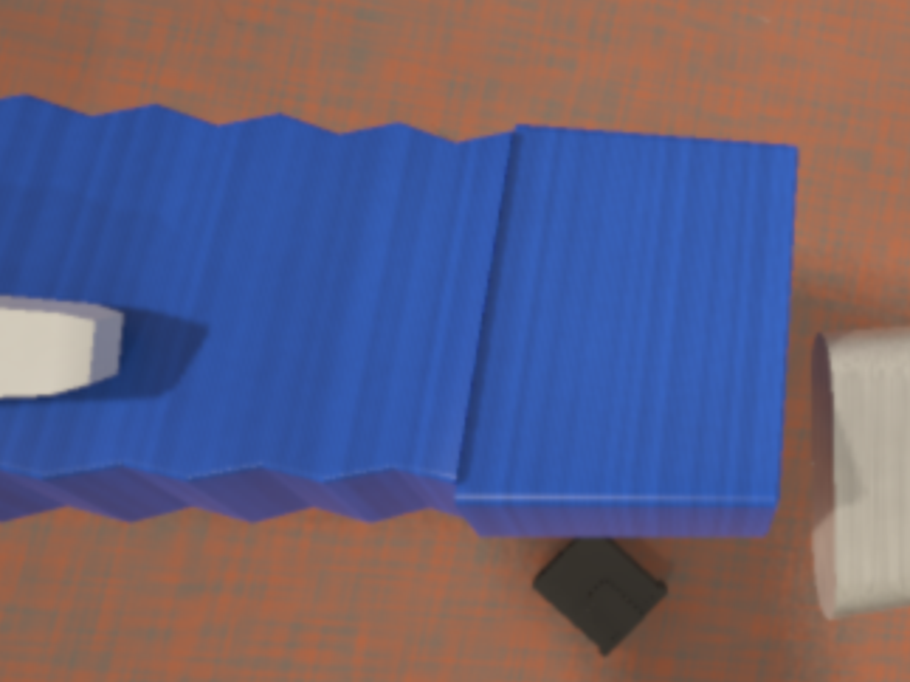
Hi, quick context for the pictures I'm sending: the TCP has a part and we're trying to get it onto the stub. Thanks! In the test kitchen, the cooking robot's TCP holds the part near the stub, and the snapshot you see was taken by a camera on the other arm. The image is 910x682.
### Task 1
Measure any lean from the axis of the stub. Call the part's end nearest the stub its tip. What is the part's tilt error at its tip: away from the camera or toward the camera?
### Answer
The tip is off by 7° toward the camera.

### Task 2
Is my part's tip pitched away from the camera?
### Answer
No.

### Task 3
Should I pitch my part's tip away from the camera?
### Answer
Yes.

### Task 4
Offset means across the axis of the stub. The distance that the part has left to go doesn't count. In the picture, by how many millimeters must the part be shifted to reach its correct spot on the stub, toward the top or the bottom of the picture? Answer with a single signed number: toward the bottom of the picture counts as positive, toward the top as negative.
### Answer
+11 mm

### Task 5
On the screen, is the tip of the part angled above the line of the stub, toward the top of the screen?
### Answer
No

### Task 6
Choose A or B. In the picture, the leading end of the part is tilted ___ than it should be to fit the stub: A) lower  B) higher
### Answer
A

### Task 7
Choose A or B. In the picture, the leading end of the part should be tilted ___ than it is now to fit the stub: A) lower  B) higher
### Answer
B
